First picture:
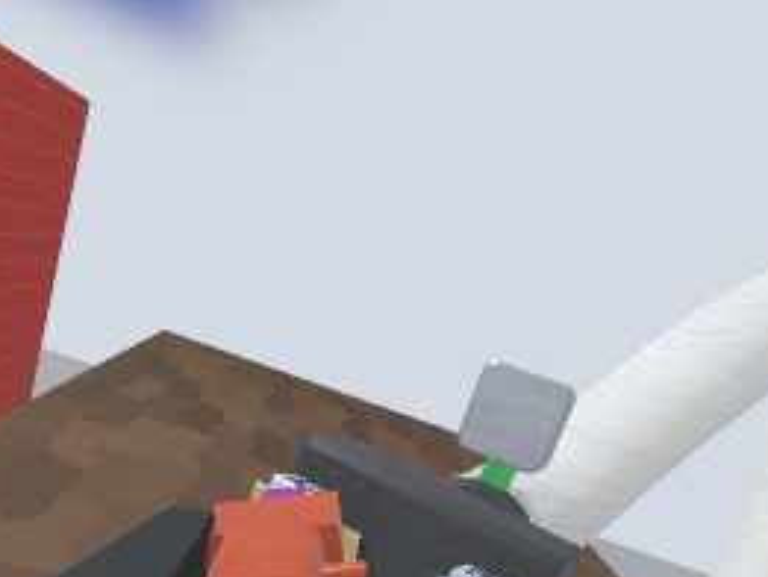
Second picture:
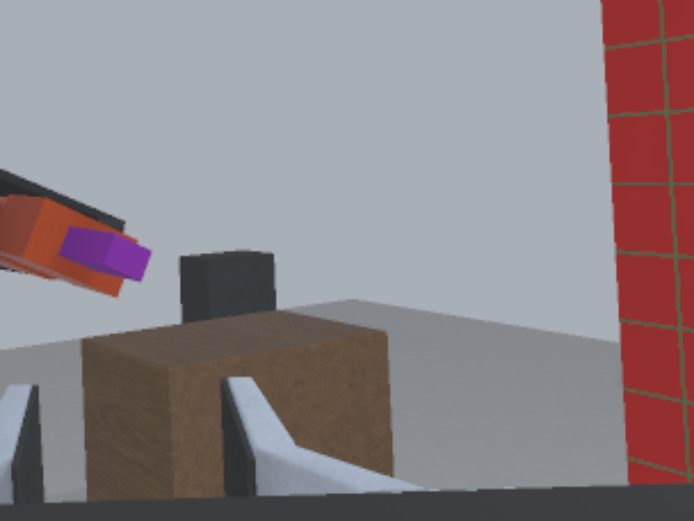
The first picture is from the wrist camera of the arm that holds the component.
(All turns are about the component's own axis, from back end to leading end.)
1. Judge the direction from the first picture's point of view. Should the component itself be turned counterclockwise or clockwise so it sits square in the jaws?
Clockwise
